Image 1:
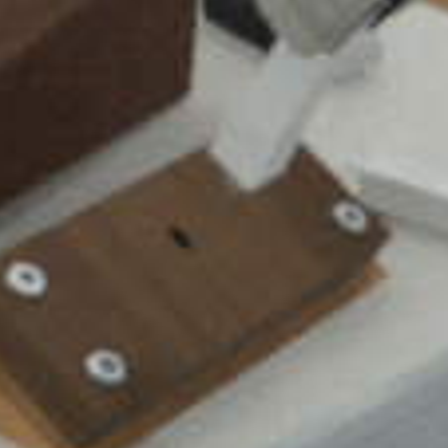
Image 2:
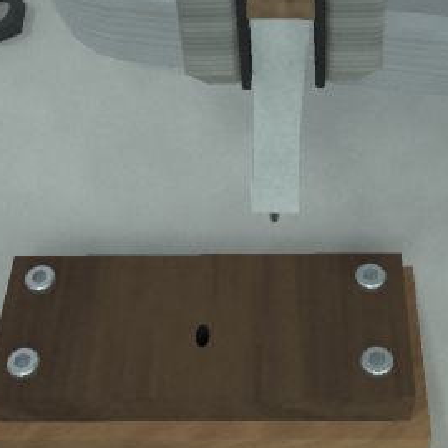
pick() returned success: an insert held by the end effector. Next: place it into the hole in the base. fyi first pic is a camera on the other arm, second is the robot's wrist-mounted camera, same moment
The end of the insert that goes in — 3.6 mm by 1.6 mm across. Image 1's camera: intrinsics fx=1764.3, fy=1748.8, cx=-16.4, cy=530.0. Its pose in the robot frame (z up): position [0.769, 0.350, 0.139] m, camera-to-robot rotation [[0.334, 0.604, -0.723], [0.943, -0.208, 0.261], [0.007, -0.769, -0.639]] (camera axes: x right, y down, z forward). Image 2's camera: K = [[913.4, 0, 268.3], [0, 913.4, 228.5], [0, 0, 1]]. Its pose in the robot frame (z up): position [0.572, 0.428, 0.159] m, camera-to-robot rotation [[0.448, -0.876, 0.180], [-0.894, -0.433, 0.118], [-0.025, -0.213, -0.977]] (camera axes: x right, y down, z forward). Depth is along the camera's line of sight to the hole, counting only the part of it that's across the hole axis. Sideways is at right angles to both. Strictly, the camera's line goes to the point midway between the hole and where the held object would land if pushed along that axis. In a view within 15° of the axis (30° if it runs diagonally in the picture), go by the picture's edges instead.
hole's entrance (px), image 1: [180, 238]
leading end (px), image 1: [230, 186]
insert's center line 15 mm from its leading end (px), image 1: [281, 101]
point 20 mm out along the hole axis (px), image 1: [245, 142]
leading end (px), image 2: [274, 212]
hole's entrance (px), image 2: [202, 335]
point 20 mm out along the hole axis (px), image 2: [191, 259]
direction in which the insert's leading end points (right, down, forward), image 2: [-0.01, 0.60, 0.80]
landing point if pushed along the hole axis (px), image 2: [277, 306]
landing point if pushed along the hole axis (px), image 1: [152, 299]
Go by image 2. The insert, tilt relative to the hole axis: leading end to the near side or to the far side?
far side
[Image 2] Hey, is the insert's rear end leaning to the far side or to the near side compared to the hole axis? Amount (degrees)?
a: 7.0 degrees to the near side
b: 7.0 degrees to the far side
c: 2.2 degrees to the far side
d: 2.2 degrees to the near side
d
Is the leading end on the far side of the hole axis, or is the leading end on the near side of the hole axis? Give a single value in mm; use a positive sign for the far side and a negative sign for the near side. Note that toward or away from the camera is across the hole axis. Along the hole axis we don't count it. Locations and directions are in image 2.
4.2
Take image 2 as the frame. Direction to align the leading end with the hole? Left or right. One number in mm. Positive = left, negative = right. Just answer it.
12.2
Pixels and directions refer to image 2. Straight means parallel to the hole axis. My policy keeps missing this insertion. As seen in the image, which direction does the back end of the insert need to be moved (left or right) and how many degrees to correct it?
Left, 1.8 degrees
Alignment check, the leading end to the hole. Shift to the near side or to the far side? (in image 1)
far side
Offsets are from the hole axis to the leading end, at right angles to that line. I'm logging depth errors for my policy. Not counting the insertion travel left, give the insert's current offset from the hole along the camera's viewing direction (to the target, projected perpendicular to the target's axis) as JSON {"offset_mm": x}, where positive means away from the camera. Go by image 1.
{"offset_mm": -12.8}
